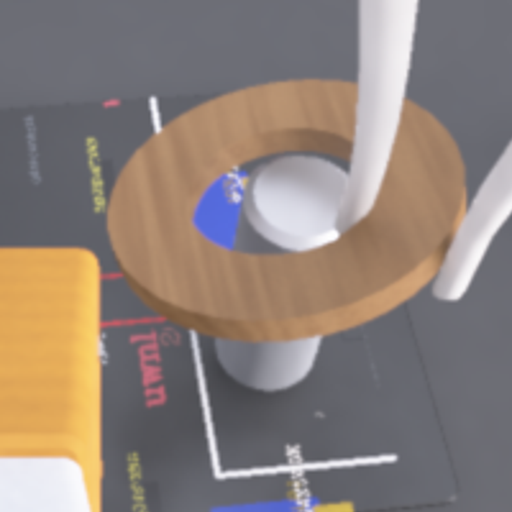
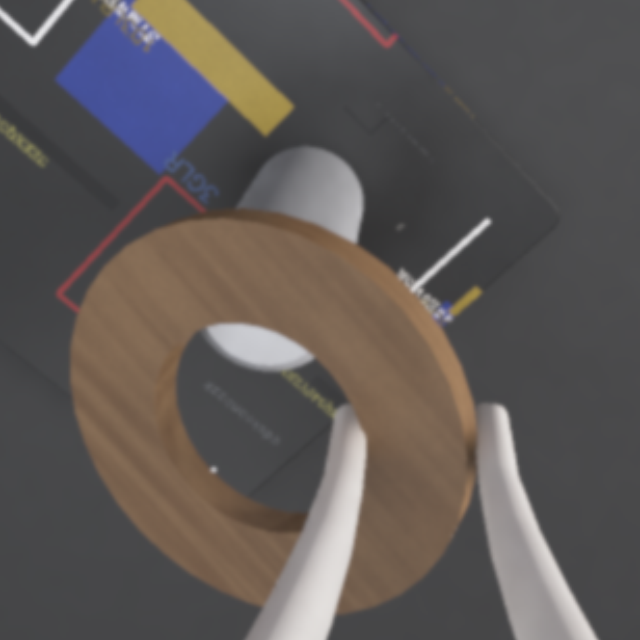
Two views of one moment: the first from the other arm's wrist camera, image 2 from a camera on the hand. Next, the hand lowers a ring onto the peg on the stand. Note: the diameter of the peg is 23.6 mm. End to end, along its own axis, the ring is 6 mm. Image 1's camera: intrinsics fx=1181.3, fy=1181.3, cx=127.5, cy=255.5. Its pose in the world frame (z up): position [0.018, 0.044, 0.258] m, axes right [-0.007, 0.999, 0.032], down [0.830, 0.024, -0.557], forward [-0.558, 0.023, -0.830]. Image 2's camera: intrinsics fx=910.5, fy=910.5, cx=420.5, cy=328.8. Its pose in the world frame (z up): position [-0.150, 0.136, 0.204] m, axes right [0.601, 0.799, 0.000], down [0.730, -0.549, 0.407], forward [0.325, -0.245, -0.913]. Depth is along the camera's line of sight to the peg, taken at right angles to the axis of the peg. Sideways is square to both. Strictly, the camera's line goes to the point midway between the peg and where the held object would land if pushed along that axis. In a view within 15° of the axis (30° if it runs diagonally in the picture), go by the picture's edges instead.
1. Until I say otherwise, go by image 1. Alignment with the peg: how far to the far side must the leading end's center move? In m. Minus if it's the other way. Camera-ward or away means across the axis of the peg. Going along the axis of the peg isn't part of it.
0.0128
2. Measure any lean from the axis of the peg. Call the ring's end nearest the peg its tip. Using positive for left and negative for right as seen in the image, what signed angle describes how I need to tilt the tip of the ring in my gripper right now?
18°
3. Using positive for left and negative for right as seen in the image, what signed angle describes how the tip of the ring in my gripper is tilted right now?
-18°
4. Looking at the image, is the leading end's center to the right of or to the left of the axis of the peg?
left
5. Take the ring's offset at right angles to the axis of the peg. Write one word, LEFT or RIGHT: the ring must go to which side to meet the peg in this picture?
RIGHT
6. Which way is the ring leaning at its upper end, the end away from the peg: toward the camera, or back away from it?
Back away from it
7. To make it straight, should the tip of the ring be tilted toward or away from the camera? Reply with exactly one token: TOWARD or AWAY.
AWAY
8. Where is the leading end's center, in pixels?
(284, 211)
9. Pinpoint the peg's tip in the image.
(303, 195)
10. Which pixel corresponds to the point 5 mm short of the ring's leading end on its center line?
(280, 190)
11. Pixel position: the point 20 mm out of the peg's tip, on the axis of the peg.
(320, 129)
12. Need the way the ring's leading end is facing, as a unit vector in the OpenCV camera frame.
[0.22, 0.71, 0.67]
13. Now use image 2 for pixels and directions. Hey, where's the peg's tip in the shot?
(264, 308)
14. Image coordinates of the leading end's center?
(273, 415)
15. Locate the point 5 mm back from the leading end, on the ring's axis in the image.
(257, 430)
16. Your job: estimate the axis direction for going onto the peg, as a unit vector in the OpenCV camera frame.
[0.00, -0.41, 0.91]
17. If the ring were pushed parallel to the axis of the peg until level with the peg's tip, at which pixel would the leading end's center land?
(283, 382)
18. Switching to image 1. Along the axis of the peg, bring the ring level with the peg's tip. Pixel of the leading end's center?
(276, 243)
